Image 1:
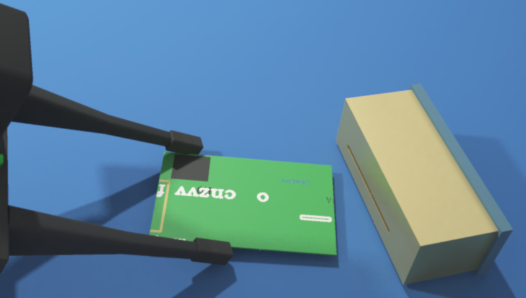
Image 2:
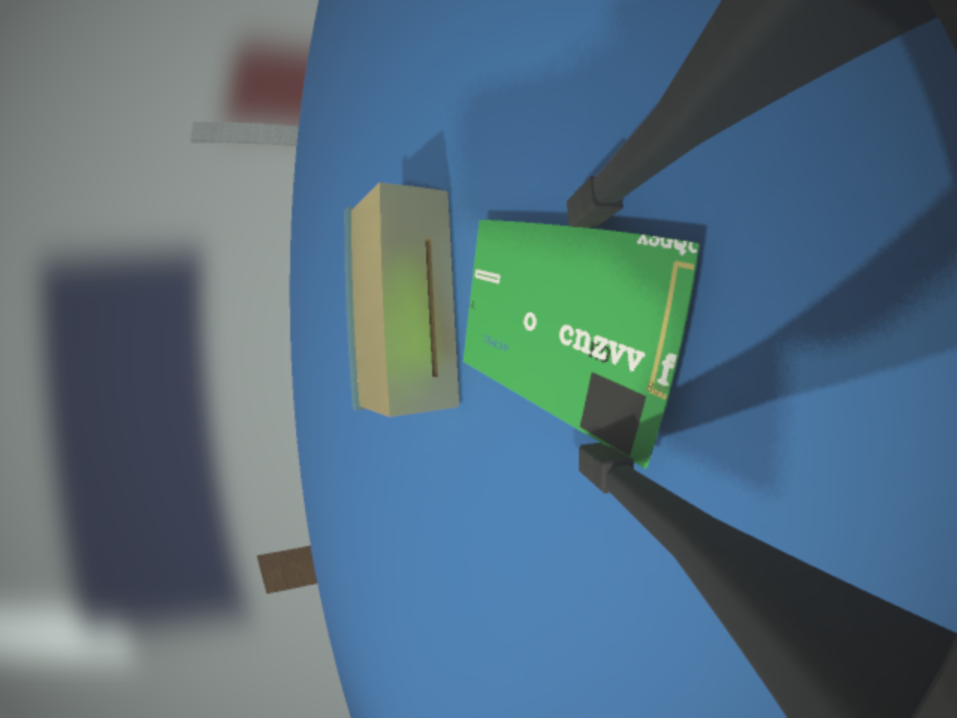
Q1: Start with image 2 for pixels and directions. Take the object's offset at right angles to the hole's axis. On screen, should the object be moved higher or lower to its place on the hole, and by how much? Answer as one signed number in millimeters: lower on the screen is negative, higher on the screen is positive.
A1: -2 mm
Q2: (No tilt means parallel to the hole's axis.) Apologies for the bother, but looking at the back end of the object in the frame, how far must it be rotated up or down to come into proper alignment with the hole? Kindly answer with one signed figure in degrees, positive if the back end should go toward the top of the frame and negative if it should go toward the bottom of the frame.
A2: +16°
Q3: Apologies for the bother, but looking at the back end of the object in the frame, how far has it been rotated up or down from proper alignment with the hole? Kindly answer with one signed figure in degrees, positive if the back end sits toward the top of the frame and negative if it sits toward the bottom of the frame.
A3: -16°
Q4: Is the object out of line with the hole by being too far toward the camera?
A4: No
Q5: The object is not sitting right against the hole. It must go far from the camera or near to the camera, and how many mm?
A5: Near to the camera, by 8 mm.
